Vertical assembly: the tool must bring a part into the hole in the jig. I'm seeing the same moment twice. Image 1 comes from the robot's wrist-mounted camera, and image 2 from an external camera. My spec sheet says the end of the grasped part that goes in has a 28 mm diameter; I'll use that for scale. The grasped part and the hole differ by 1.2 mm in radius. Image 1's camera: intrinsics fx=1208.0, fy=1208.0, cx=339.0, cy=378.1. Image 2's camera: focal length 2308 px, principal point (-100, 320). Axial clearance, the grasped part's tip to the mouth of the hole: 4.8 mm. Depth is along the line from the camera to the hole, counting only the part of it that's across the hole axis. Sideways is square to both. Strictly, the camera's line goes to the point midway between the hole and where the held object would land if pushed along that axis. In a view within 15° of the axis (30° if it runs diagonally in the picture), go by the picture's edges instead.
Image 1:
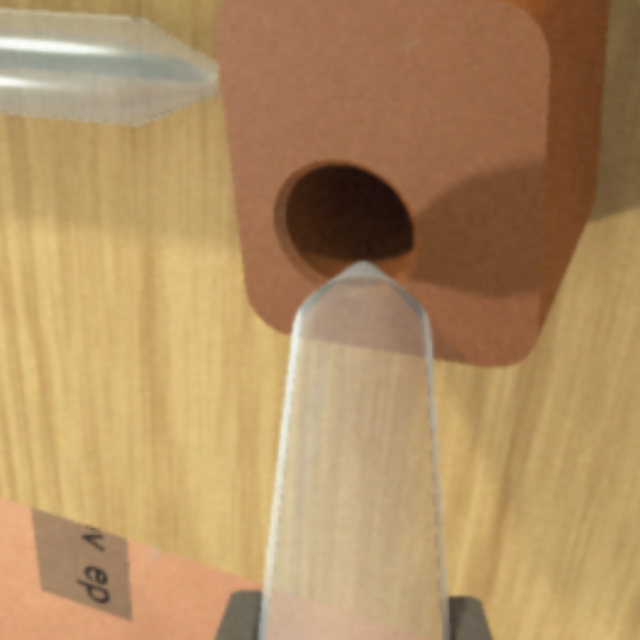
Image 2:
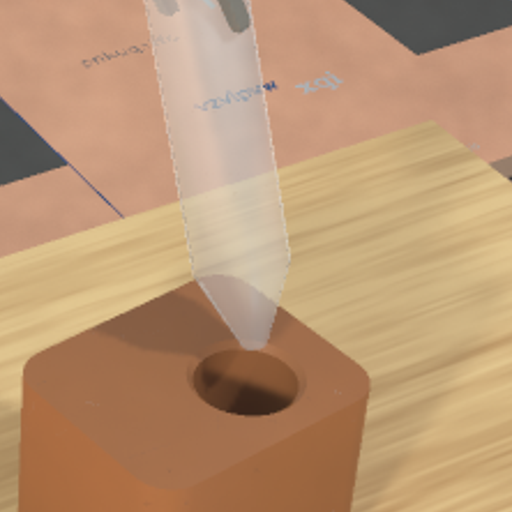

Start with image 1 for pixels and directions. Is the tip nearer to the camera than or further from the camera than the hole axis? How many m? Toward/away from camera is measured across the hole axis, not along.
Further, 0.0034 m
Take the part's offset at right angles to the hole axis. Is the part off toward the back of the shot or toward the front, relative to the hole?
Toward the back
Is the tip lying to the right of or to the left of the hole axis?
Right
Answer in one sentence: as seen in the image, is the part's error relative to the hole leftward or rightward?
Its error is rightward.
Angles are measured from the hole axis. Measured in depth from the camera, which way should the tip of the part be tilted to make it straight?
Toward the camera
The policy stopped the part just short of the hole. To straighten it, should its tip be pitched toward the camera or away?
Its tip should be pitched toward the camera.
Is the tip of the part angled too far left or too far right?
Too far left
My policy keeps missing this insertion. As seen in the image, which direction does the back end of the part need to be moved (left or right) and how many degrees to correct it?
Left, 15.0 degrees
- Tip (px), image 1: (363, 275)
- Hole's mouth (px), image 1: (345, 231)
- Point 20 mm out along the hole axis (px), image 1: (312, 277)
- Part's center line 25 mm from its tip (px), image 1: (361, 336)
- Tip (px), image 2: (254, 344)
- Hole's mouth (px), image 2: (246, 376)
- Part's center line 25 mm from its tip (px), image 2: (241, 266)
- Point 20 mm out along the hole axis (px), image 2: (252, 322)
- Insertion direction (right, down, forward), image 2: [0.01, 0.78, 0.62]
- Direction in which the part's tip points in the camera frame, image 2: [0.21, 0.90, 0.39]
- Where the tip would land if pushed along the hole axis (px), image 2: (253, 357)
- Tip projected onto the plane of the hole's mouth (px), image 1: (370, 265)
